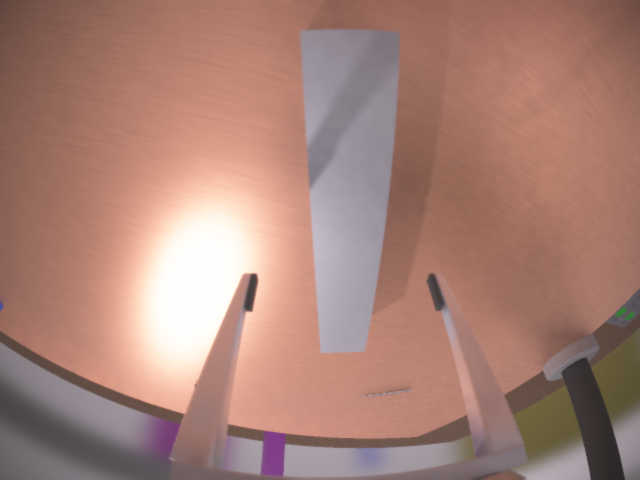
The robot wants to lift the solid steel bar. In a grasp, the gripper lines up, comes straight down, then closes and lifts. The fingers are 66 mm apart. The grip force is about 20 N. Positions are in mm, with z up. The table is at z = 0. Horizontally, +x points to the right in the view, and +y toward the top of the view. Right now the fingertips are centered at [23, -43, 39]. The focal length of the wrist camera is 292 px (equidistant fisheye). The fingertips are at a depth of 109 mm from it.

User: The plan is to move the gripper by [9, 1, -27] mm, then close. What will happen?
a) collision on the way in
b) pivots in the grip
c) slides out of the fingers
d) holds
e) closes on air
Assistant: d

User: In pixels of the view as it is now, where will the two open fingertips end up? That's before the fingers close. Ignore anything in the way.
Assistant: [288, 230] and [431, 232]

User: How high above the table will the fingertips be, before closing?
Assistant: 11 mm

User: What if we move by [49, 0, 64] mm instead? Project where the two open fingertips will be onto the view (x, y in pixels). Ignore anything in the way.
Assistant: [414, 451] and [582, 402]

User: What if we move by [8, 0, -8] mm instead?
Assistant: [280, 262] and [439, 263]

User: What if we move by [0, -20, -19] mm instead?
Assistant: [270, 274] and [407, 275]
